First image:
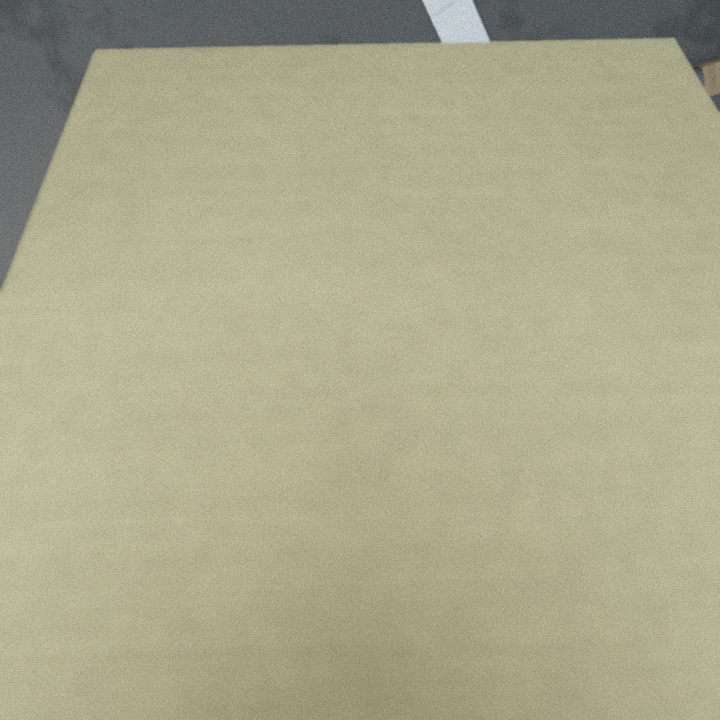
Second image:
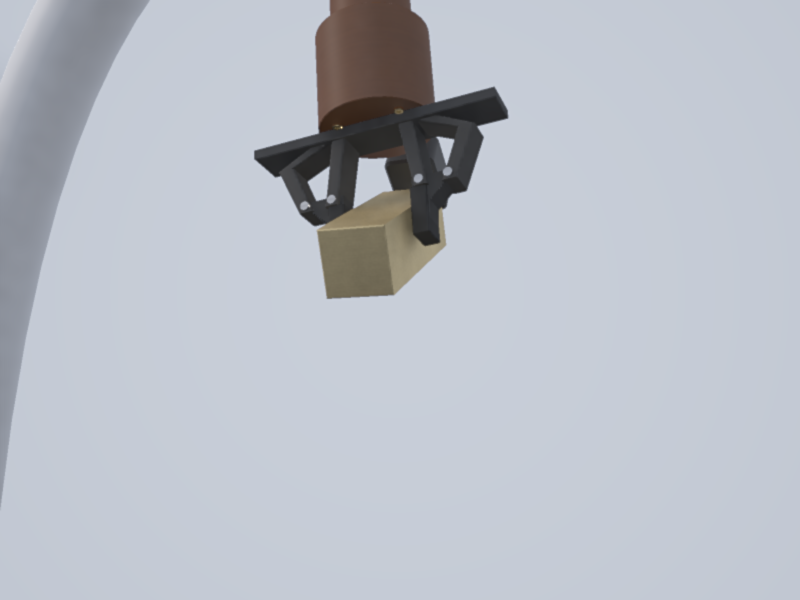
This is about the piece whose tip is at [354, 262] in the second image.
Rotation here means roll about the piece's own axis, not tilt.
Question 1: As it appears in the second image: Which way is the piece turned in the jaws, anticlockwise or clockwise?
Clockwise
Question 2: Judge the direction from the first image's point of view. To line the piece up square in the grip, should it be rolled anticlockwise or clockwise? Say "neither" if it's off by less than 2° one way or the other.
Clockwise
